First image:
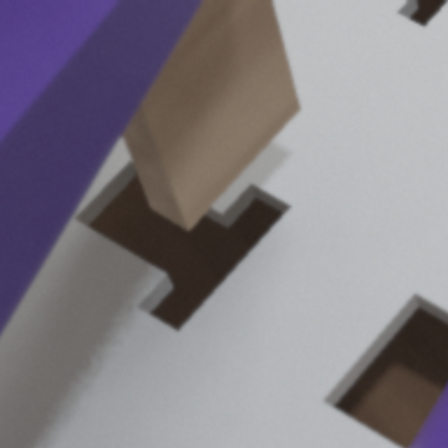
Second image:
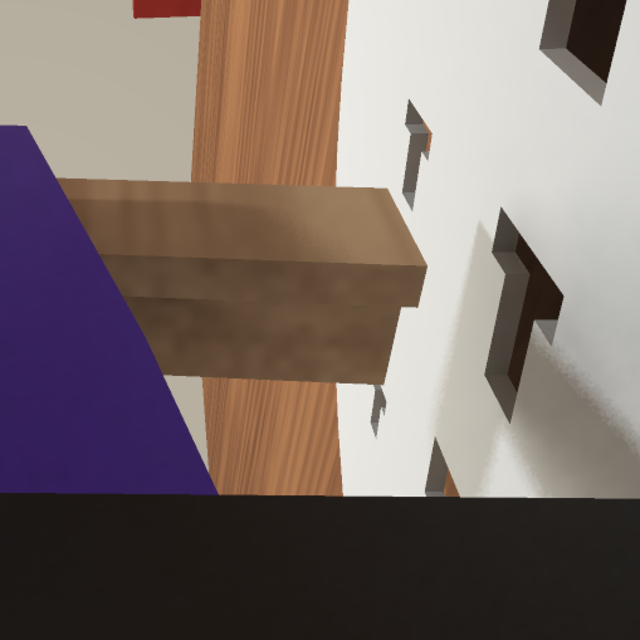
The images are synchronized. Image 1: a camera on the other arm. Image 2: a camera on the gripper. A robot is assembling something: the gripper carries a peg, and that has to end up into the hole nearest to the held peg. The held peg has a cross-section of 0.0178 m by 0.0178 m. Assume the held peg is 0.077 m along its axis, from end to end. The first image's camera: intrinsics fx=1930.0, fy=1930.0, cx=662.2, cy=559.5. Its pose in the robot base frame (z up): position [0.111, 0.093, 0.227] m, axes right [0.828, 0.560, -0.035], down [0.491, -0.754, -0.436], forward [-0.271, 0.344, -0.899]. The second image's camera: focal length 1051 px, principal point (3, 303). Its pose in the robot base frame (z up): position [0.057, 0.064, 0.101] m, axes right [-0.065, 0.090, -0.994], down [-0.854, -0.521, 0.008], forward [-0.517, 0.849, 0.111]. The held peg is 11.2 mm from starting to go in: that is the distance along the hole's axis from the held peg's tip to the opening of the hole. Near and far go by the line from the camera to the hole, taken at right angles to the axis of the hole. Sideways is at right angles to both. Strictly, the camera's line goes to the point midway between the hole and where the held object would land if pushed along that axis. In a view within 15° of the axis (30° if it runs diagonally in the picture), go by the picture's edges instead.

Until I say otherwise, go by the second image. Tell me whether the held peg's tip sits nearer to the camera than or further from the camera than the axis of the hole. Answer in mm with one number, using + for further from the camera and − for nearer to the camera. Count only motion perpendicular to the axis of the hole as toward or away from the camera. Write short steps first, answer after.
The second image: tip at (390, 297), hole at (512, 326)
The first image: tip at (177, 127), hole at (168, 228)
Let g be the gap along the axis, d the offset away from the second image's camera, and s the offset downward in the second image
s ≈ -3.3 mm
In the second image it looks 12.0 mm out along the axis: 0.94 g + 0.33 d = 12.0
In the first image it looks 4.9 mm across the axis (right is positive): 0.47 d - 0.88 s = 4.9
Solving: g = 11.3 mm, d = 4.2 mm
So: +4.2
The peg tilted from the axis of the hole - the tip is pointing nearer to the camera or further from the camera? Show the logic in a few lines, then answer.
If it were straight, the peg would be seen about 76° from end-on
It's seen about 74° from end-on
Its rear end leans 76 - 74 = 2° nearer to the camera, so its tip points further from the camera
So: further
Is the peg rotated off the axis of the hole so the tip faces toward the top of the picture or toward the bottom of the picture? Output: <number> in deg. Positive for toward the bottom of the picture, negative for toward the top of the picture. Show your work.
Tip at (390, 297)
20 mm back along its center line: (205, 289)
If it were straight, that would be at (205, 298)
The difference has a component of 8.6 px toward the top of the picture
At about 8.99 px/mm, that's 8.6 / 8.99 = 1.0 mm
Its rear end leans asin(1.0 / 20) = 3° that way, so its tip points toward the bottom of the picture
So: +3
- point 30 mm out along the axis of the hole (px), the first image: (81, 35)
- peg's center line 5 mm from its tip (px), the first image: (166, 96)
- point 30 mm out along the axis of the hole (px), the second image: (219, 328)
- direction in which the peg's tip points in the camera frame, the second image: [1.00, 0.04, -0.08]
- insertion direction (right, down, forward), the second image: [0.99, -0.01, -0.11]
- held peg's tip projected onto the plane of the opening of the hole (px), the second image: (497, 296)
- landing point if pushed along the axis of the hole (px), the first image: (204, 194)
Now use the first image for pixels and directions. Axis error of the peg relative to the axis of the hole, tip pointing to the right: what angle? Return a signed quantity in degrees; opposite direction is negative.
-2
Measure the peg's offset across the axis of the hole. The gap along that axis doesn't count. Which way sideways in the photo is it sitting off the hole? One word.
right
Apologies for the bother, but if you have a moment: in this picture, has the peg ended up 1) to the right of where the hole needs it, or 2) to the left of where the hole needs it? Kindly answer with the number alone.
1
